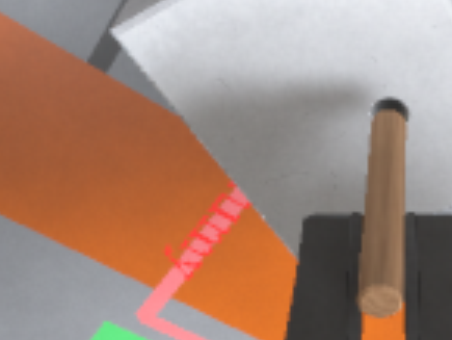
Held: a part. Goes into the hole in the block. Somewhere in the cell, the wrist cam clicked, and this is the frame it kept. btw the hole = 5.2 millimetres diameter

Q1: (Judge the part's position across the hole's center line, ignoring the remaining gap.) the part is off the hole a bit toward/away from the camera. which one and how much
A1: toward, 2.9 mm
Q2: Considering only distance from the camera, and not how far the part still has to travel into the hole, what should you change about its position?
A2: Move it farther from the camera
